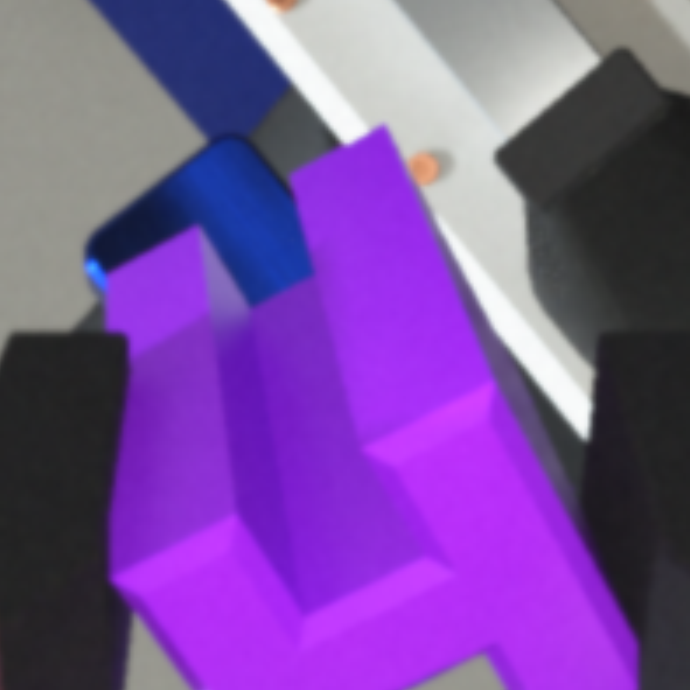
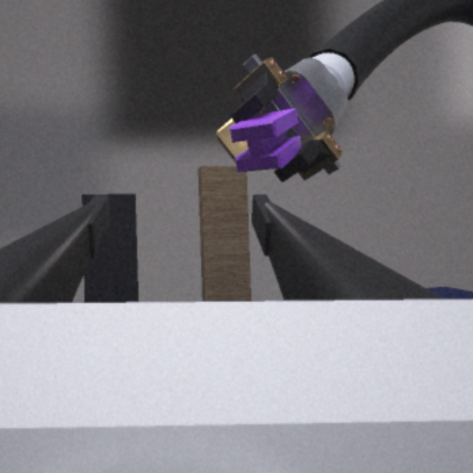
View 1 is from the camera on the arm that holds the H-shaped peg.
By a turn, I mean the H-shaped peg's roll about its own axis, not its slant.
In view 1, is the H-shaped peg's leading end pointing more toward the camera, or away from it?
Away
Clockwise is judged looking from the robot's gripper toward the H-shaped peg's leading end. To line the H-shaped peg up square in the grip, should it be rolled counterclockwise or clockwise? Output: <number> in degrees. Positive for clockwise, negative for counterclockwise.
28
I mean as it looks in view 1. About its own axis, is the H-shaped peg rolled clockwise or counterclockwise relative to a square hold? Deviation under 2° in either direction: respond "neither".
Counterclockwise
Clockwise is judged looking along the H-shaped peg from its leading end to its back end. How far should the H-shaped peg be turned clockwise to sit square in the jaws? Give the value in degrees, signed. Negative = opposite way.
-28
